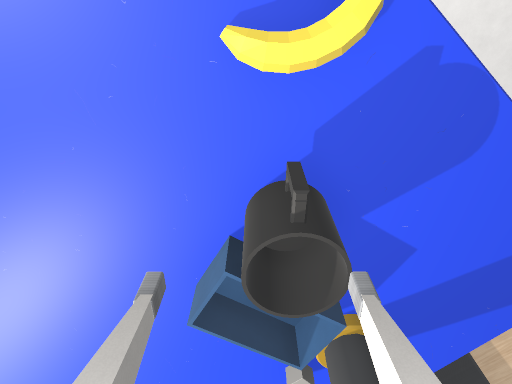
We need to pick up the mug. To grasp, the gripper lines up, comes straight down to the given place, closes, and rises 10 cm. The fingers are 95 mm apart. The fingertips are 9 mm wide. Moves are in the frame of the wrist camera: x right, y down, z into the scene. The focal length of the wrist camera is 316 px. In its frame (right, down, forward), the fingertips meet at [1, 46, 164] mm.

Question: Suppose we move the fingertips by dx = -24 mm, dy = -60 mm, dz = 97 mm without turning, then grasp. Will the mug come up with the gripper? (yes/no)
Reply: no

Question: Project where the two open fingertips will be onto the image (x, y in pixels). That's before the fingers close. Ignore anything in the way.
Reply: [170, 174] and [285, 174]
